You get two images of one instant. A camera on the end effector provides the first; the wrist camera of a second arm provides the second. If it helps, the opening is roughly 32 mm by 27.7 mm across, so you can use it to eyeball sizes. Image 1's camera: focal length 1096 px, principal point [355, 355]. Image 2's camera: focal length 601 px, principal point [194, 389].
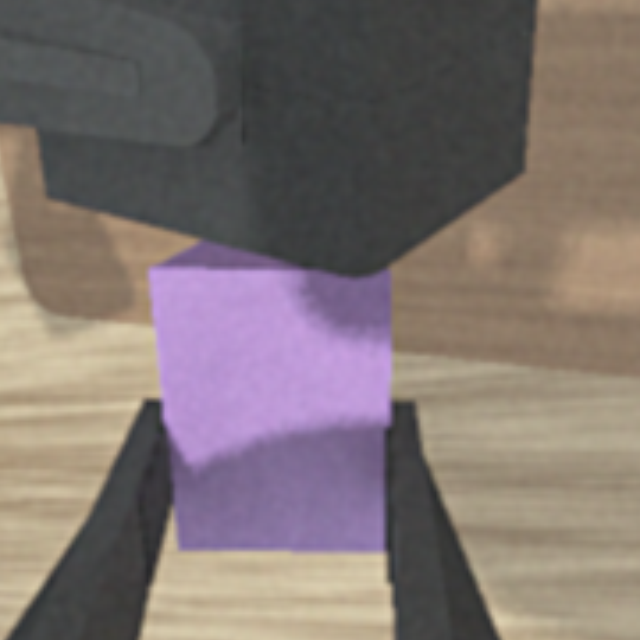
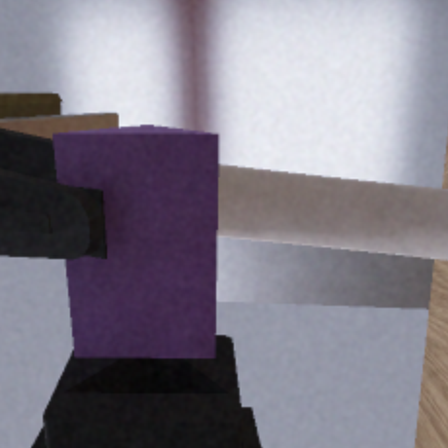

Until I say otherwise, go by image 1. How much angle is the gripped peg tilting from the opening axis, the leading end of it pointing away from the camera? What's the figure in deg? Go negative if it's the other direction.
0.1
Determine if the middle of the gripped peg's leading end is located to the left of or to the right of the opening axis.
Left
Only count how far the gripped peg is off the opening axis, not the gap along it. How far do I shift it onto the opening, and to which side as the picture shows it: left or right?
1.9 mm to the right
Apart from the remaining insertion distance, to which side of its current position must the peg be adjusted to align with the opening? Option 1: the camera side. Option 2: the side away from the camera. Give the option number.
1
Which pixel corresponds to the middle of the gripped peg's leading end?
[276, 242]
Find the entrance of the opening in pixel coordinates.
[291, 181]
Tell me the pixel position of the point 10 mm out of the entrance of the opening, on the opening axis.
[294, 266]
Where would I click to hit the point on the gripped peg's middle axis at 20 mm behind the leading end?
[282, 395]
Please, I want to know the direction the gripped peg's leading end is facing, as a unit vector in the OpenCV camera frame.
[0.00, -0.88, -0.48]
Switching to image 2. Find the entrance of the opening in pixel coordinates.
[149, 372]
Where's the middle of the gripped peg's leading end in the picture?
[148, 342]
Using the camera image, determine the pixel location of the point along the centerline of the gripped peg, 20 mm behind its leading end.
[144, 239]
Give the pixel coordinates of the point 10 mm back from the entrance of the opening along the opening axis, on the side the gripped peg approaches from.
[148, 326]
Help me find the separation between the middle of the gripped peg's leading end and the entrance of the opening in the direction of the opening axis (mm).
7.7
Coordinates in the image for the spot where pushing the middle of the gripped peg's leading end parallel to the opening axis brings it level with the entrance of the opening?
[149, 377]
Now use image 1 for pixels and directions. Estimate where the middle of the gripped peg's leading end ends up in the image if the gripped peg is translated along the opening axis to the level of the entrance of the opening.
[273, 176]
